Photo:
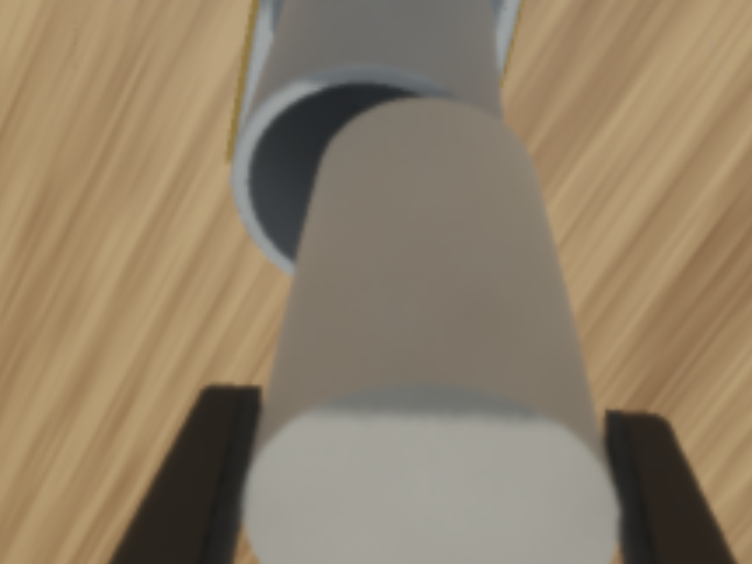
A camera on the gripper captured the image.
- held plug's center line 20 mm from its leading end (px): (428, 344)

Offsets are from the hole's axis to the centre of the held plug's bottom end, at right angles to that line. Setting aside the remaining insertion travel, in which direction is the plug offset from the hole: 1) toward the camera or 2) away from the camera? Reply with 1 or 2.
1
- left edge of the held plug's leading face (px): (317, 181)

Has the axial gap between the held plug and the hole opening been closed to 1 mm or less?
yes

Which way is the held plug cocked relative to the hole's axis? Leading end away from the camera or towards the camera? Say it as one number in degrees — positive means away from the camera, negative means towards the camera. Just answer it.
-3

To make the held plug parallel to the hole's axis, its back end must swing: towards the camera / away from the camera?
towards
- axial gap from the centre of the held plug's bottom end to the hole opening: 1 mm
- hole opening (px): (368, 190)
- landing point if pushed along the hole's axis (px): (427, 184)
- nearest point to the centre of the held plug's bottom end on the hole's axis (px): (368, 196)
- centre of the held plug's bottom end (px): (427, 190)
